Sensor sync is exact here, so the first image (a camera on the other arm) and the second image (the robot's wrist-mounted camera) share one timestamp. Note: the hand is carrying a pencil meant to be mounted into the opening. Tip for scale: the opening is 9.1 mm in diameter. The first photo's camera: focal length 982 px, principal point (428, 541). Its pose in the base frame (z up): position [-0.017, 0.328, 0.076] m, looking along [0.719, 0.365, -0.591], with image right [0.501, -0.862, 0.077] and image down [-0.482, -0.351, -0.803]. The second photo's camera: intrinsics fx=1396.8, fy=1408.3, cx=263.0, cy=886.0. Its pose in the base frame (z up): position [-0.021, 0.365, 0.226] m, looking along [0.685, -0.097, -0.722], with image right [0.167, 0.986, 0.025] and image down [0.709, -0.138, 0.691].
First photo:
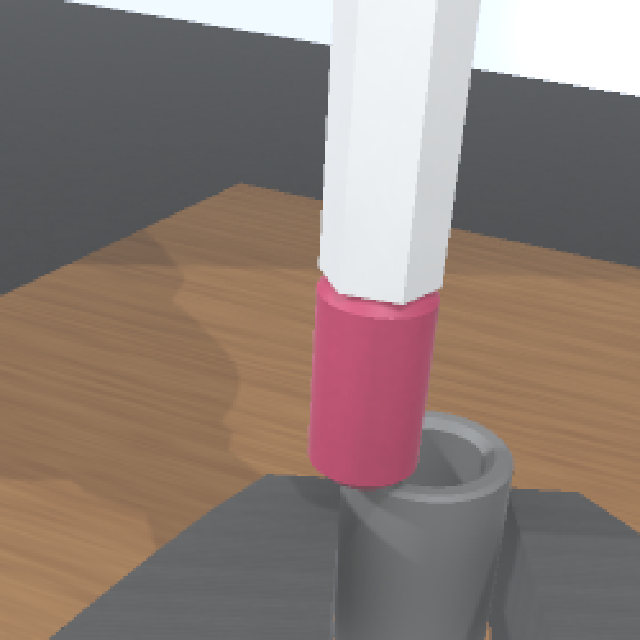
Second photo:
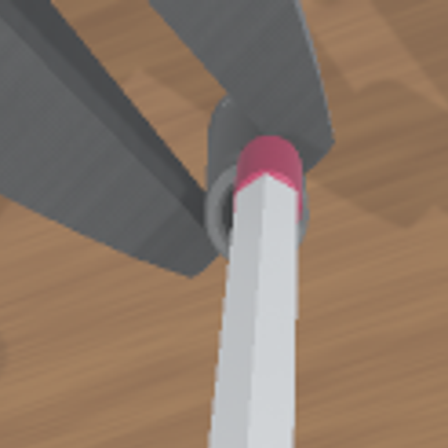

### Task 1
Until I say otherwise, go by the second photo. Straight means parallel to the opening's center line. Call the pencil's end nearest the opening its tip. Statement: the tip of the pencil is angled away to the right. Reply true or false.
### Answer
true
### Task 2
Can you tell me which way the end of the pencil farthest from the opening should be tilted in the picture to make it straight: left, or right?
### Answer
Right
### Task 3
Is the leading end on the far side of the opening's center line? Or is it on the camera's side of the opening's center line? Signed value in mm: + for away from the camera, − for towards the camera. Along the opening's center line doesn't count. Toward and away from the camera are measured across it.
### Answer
-6
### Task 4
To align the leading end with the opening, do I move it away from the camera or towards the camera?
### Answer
Away
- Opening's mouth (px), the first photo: (428, 450)
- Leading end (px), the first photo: (362, 466)
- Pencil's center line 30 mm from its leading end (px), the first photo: (404, 19)
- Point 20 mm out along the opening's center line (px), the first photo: (456, 189)
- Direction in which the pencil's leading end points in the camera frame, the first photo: [-0.12, 0.78, 0.61]
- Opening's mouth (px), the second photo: (257, 217)
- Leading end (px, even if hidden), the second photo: (269, 168)
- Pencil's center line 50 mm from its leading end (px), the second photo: (259, 336)
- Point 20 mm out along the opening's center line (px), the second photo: (259, 278)
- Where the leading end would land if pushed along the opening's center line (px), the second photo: (269, 167)
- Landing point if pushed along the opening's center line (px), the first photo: (362, 469)
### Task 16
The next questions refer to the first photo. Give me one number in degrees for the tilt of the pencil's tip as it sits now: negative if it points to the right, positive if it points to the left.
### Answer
+2°
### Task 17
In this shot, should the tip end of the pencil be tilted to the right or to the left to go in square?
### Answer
It should be tilted to the right.
